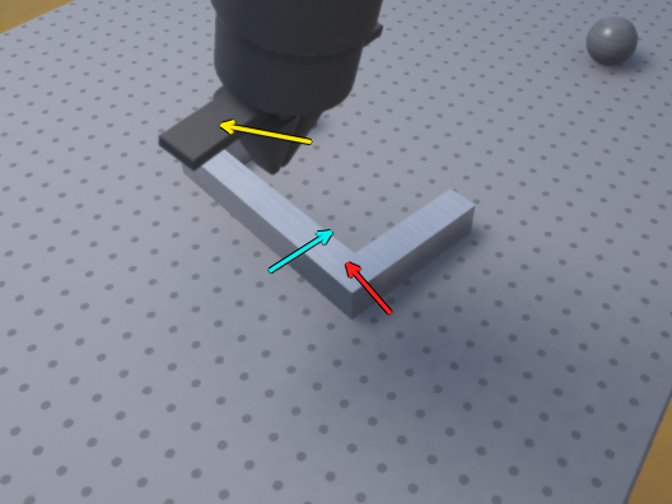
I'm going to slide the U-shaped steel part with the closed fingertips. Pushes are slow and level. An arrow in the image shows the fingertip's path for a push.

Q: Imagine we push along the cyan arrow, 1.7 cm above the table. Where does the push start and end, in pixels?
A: From [270, 270] to [329, 232]

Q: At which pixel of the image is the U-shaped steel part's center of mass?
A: [302, 199]

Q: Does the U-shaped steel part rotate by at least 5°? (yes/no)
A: yes
